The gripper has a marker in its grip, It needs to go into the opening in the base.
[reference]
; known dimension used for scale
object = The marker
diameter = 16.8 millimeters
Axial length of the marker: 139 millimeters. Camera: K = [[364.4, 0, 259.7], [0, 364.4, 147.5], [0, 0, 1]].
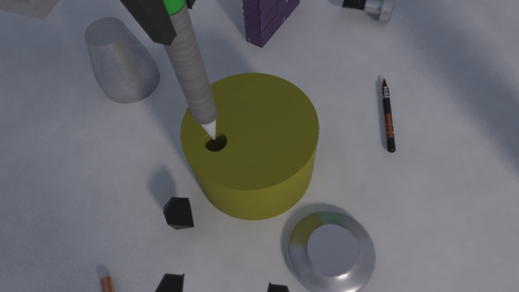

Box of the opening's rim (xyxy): [204, 131, 226, 151]
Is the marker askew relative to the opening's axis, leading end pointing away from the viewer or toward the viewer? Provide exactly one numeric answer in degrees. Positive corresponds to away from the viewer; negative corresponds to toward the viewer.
1
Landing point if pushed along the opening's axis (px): (214, 140)
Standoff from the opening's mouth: 2.0 mm
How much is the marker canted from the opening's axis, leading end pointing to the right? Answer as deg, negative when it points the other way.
1
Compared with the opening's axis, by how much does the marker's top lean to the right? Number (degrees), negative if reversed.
-1
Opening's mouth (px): (215, 141)
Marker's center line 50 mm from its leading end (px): (200, 100)
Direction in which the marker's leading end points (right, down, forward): [0.06, 0.47, 0.88]
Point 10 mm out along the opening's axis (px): (213, 134)
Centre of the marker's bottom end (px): (214, 139)
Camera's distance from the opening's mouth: 27.9 cm
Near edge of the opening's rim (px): (218, 150)
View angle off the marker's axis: 31 deg
